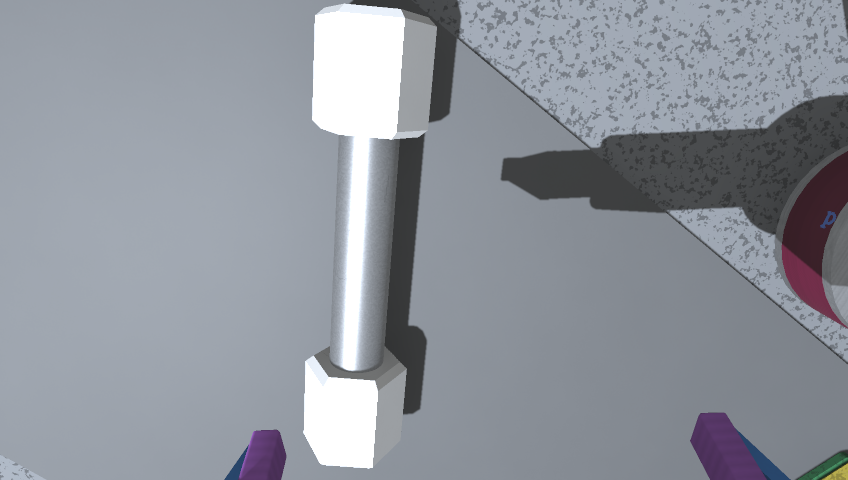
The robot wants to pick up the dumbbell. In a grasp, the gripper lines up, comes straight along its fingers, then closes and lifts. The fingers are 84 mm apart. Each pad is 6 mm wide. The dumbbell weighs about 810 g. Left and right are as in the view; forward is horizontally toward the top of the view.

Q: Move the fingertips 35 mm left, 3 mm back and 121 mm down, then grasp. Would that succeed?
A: Yes.

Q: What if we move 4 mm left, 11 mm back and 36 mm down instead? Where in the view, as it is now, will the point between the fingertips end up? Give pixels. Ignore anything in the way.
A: (456, 384)

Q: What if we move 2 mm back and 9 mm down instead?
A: (482, 417)
